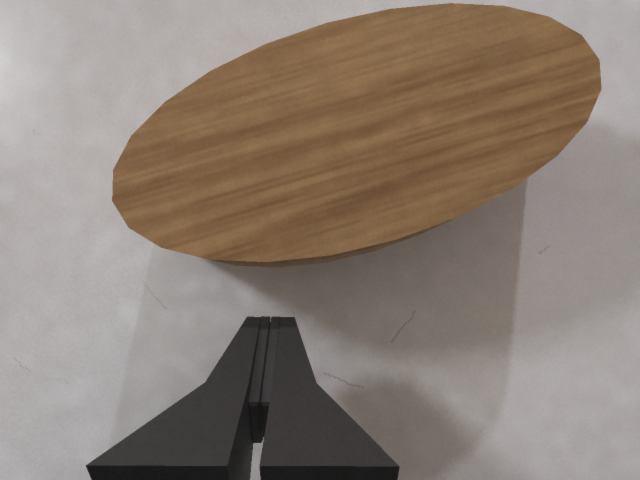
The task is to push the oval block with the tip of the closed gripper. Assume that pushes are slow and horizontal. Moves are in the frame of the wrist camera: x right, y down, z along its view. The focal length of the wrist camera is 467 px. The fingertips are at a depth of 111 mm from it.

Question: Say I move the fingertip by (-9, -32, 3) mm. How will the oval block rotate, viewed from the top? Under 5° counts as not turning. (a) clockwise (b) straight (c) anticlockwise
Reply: a
